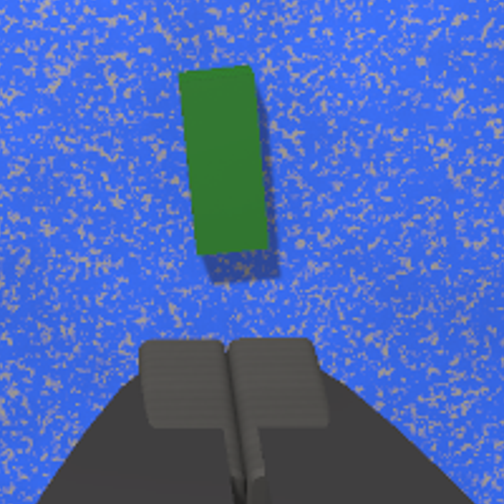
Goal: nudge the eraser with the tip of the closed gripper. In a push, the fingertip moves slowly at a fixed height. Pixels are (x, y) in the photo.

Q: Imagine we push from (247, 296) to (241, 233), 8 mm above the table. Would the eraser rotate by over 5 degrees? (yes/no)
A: no
